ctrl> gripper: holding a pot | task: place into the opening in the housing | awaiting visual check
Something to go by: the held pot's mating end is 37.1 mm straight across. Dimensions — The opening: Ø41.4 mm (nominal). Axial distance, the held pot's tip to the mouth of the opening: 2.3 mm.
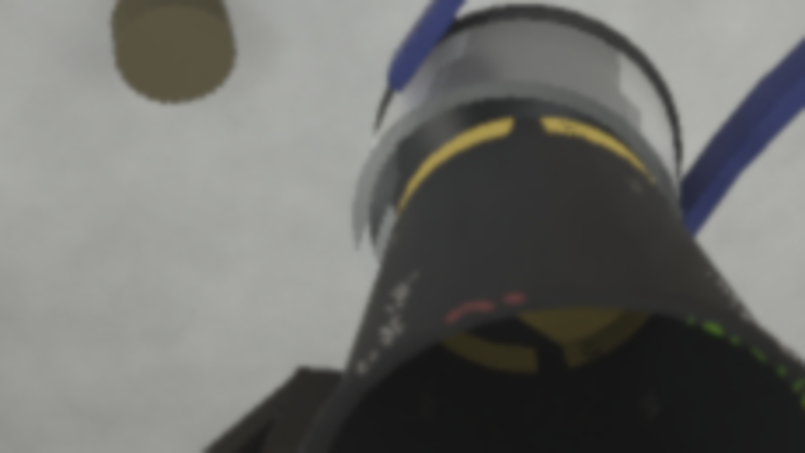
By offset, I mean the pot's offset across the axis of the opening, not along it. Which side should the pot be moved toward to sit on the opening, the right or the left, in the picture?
left
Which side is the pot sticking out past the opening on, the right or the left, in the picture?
right
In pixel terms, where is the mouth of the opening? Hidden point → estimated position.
(515, 230)
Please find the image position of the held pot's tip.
(531, 238)
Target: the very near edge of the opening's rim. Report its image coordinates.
(533, 98)
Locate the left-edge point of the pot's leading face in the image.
(396, 225)
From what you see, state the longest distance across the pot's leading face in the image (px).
269 px
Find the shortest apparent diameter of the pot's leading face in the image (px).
231 px
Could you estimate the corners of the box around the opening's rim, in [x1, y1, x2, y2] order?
[368, 96, 664, 353]
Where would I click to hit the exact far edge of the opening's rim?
(500, 351)
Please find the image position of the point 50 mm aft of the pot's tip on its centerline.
(563, 440)
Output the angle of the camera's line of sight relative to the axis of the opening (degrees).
27°
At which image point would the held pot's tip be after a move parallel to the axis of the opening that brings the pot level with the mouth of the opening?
(532, 231)
